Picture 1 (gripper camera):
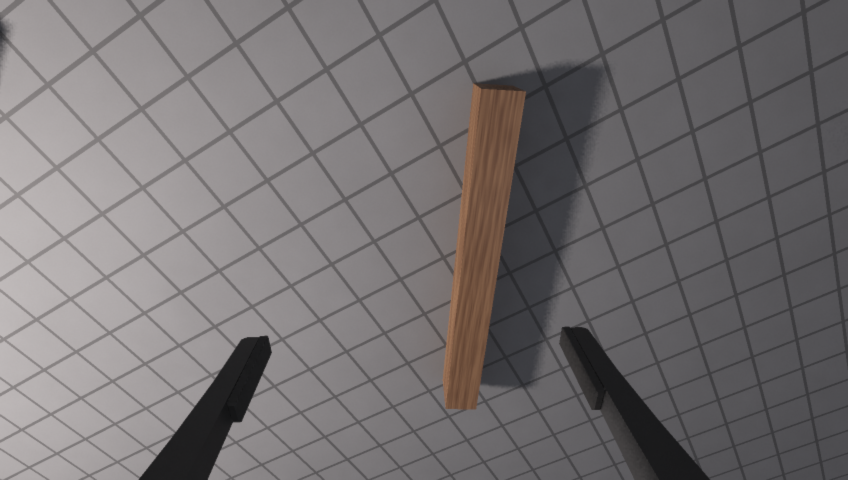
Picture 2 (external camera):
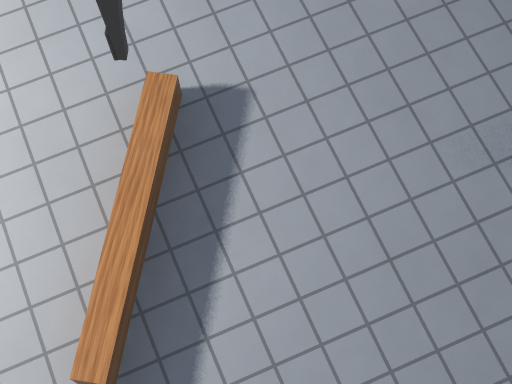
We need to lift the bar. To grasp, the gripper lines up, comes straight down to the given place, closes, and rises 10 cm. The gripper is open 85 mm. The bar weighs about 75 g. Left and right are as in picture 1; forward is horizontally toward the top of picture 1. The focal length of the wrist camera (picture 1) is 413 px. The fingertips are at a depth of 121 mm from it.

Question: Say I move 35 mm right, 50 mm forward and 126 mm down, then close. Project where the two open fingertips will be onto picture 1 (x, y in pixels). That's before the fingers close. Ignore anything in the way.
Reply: [396, 104] and [560, 101]

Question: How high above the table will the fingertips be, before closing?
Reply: 13 mm

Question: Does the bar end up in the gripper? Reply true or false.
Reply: true

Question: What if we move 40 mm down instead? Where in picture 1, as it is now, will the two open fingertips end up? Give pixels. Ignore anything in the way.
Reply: [302, 272] and [525, 266]

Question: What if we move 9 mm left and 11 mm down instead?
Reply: [252, 321] and [521, 313]

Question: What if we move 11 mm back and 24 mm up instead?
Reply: [248, 444] and [585, 431]

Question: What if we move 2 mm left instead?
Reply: [264, 343] and [553, 334]

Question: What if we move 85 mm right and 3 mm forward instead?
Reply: [561, 330] and [842, 321]

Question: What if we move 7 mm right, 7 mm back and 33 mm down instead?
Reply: [319, 299] and [547, 292]

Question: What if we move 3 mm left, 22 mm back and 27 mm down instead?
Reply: [294, 342] and [520, 335]

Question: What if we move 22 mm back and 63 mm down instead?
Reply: [320, 290] and [507, 284]
